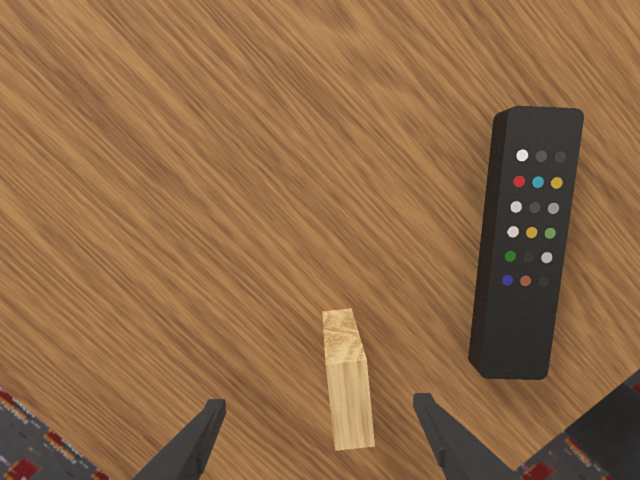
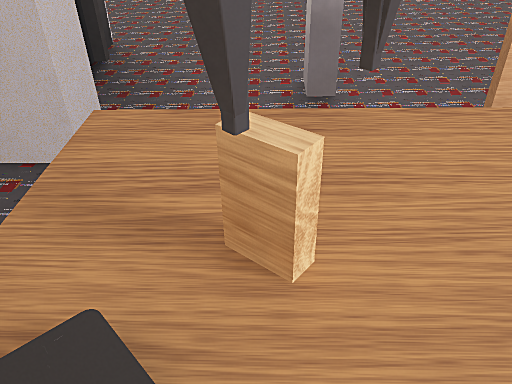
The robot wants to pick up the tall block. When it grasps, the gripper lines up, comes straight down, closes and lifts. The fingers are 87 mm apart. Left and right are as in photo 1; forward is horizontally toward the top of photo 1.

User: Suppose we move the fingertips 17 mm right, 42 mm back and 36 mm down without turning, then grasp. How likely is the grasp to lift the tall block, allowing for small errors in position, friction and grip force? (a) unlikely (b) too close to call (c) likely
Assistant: a

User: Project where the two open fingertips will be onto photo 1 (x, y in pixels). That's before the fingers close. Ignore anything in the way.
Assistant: [272, 434] and [422, 430]

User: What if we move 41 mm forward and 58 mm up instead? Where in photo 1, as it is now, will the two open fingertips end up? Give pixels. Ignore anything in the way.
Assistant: [173, 396] and [470, 387]
